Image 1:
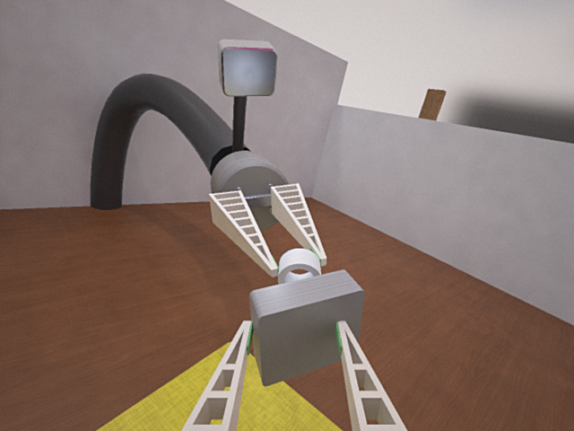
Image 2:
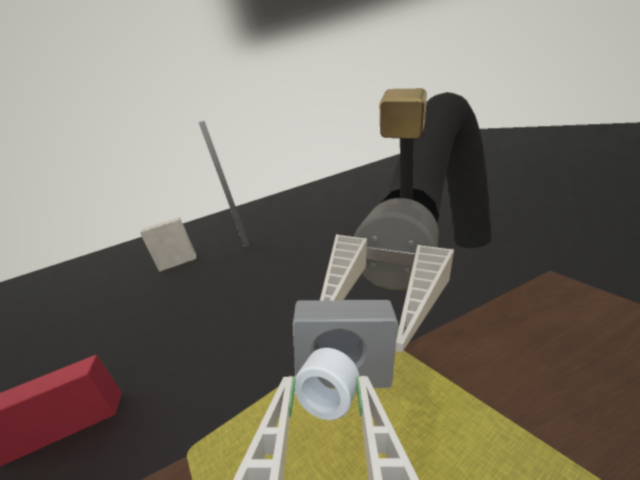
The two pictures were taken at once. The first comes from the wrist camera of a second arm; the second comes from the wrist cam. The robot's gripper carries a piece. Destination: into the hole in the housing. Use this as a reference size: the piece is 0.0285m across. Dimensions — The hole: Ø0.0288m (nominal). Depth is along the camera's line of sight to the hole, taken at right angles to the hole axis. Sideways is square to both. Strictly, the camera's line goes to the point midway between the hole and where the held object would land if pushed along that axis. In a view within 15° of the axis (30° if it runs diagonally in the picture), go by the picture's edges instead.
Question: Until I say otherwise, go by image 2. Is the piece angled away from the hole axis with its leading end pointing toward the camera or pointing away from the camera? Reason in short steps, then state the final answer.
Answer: Leading end at [332, 373]
10 mm back along its center line: [325, 386]
If it were straight, that would be at [332, 389]
The difference has a component of 1.9 px toward the camera
At about 1.58 px/mm, that's 1.9 / 1.58 = 1.2 mm
Its tail end leans asin(1.2 / 10) = 7° that way, so its leading end points away from the camera
Final answer: away
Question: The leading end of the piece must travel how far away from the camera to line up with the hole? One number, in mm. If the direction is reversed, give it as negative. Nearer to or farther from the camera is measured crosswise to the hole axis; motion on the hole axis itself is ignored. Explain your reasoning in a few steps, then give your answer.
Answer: Image 2: leading end at [332, 373], hole at [338, 352]
Image 1: leading end at [299, 280], hole at [305, 307]
Let g be the gap along the axis, d the offset away from image 2's camera, and s the offset to the right in image 2
s ≈ -3.8 mm
In image 2 it looks 9.9 mm out along the axis: 0.66 g + 0.75 d + 0.01 s = 9.9
In image 1 it looks 16.4 mm out along the axis: 0.73 g - 0.61 d + 0.3 s = 16.4
Solving: g = 20.2 mm, d = -4.5 mm
Final answer: 4.5
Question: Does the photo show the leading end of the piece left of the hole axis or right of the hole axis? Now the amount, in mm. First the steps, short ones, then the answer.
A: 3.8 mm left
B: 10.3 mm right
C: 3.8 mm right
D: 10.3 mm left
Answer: Leading end at [332, 373], hole at [338, 352]
Gap along the axis ≈ 20.2 mm
Pushed straight in, it lands at [331, 346]
Its miss has a component of 6.7 px left
Scale that way ≈ 1.75 px/mm
Offset = 6.7 / 1.75 = 3.8 mm
Final answer: A
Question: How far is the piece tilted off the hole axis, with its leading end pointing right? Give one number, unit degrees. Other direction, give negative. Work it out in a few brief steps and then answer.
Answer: Leading end at [332, 373]
10 mm back along its center line: [325, 386]
If it were straight, that would be at [332, 389]
The difference has a component of 7.4 px left
At about 2.08 px/mm, that's 7.4 / 2.08 = 3.6 mm
Its tail end leans asin(3.6 / 10) = 21° that way, so its leading end points right
Final answer: 21
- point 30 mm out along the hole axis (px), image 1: [288, 278]
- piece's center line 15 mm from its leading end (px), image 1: [299, 265]
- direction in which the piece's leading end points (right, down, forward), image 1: [-0.02, 0.50, -0.86]
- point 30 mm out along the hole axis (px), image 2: [341, 395]
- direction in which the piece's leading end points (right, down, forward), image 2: [0.35, -0.24, 0.90]
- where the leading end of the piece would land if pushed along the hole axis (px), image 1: [311, 300]
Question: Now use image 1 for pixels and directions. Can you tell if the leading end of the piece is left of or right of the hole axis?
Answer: right
